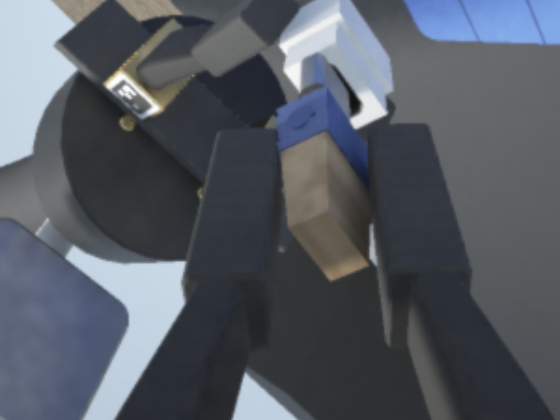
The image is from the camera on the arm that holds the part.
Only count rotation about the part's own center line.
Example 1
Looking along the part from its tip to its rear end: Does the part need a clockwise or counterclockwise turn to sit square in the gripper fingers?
Counterclockwise

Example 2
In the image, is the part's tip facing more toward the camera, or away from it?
Away

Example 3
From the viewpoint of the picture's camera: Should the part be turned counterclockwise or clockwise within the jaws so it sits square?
Clockwise

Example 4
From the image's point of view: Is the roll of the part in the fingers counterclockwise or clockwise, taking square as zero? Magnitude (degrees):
Counterclockwise, 28°

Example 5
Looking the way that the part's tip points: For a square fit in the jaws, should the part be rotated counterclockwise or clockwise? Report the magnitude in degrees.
Clockwise, 28°
